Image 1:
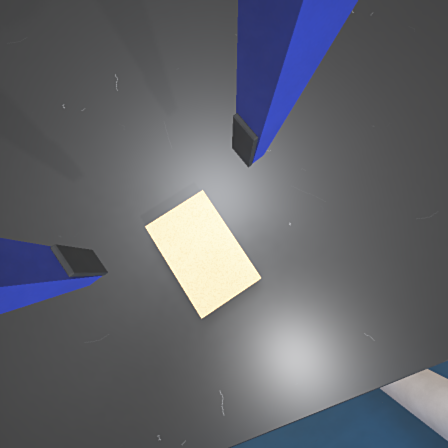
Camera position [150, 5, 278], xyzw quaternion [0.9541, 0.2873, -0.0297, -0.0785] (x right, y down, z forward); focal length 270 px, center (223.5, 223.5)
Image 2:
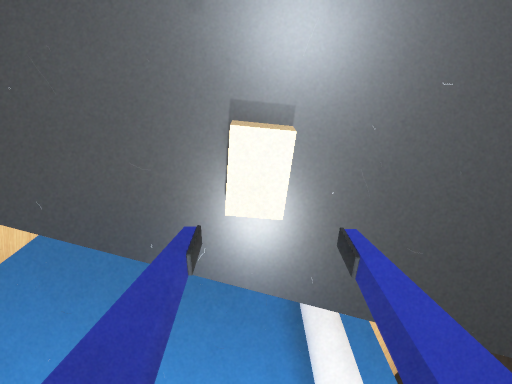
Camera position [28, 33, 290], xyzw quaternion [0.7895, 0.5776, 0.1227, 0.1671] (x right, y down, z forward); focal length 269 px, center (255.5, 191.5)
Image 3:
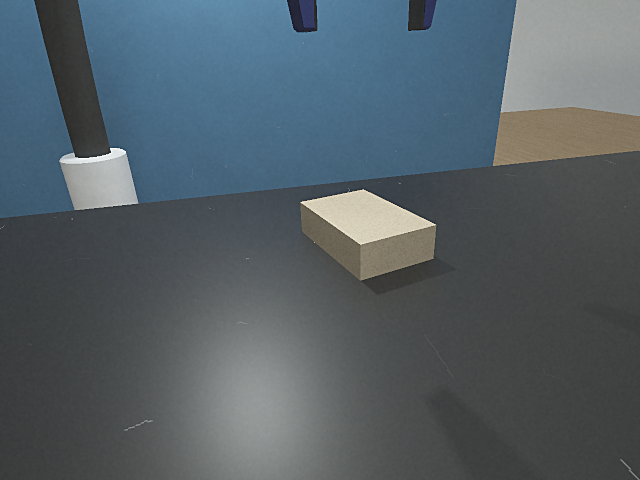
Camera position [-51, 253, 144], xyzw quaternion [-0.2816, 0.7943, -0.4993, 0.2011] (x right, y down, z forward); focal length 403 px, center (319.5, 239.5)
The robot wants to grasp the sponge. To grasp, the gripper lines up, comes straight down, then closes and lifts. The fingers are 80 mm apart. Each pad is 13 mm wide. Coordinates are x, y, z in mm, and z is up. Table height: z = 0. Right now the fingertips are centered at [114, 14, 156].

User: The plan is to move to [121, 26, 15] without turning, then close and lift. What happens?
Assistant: A finger hits the sponge on the way in.

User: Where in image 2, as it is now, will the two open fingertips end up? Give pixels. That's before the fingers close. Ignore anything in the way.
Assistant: [239, 164] and [313, 166]

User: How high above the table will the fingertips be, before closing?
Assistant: 15 mm

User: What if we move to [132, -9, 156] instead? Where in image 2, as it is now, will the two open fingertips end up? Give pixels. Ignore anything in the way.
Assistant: [178, 267] and [306, 269]

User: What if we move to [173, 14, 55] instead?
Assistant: [242, 227] and [321, 228]
